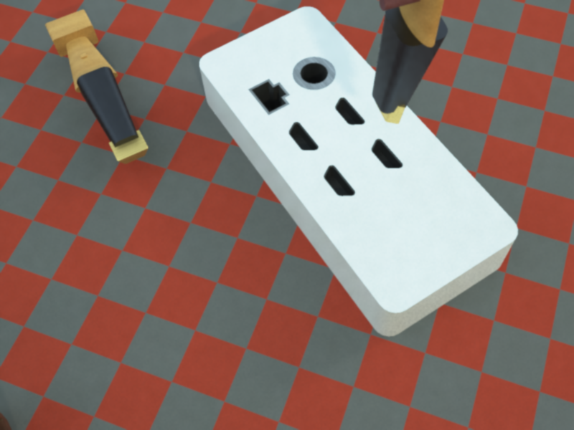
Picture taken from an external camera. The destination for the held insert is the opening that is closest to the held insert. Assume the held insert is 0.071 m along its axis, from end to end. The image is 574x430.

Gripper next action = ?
Swing the held insert's tail end 6 deg to the left and 2 deg further from the camera, pivoting on its lower end. Roll it 11 deg anticlockwise, as seen from its tail end. Shift the held insert 2 mm to the right and 3 mm further from the camera. Then slide it straight in.
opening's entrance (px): (385, 155)
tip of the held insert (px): (385, 110)
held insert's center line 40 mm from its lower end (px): (418, 15)
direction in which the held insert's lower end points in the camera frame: [-0.07, 0.44, 0.89]
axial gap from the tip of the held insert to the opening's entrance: 27 mm
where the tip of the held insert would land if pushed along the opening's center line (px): (378, 161)
